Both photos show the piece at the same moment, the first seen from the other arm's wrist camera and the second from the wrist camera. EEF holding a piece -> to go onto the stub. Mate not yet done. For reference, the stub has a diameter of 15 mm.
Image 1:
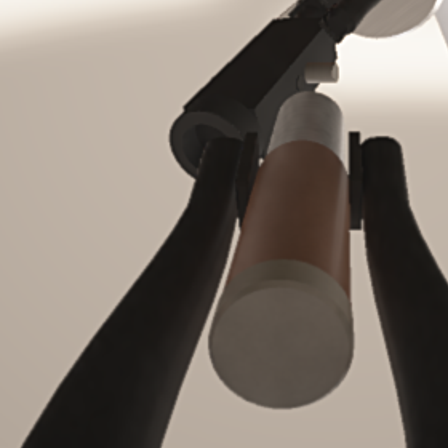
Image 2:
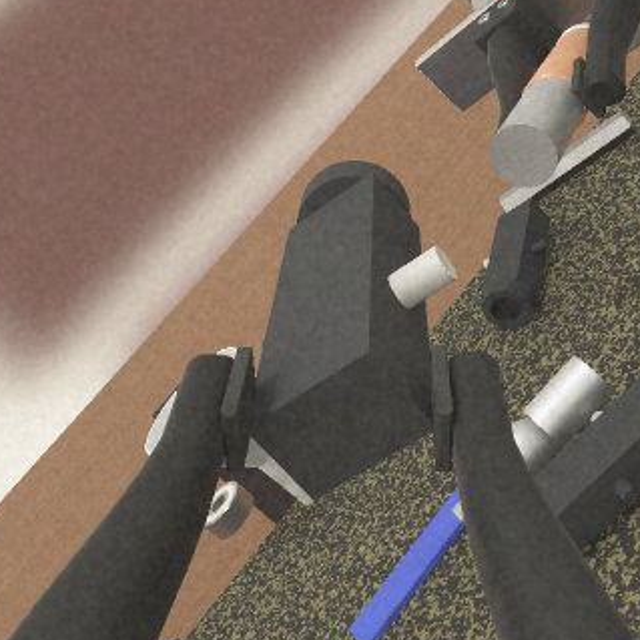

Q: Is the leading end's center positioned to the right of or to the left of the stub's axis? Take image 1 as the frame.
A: Left
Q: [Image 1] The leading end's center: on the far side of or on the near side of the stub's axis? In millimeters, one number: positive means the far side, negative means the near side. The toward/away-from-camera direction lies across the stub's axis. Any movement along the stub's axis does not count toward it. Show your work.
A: Image 1: leading end at (208, 150), stub at (310, 123)
Image 2: leading end at (355, 211), stub at (522, 156)
Let g be the gap along the axis, d the offset away from image 1's camera, and s the offset to the right in image 1
s ≈ -20.8 mm
In image 1 it looks -10.0 mm out along the axis: 0.33 g - 0.92 d - 0.19 s = -10.0
In image 2 it looks 27.5 mm out along the axis: 0.45 g - 0.04 d - 0.89 s = 27.5
Solving: g = 22.0 mm, d = 23.1 mm
Answer: 23.1
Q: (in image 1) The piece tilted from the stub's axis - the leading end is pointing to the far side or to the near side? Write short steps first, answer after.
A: Leading end at (208, 150)
50 mm back along its center line: (282, 65)
If it were straight, that would be at (237, 93)
The difference has a component of 44.5 px to the near side
At about 2.99 px/mm, that's 44.5 / 2.99 = 14.9 mm
Its back end leans asin(14.9 / 50) = 17° that way, so its leading end points to the far side
Answer: Far side
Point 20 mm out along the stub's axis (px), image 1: (314, 97)
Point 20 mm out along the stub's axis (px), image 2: (498, 196)
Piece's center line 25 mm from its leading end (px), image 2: (351, 267)
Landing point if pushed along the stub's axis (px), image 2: (392, 169)
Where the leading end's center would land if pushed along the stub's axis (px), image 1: (190, 186)
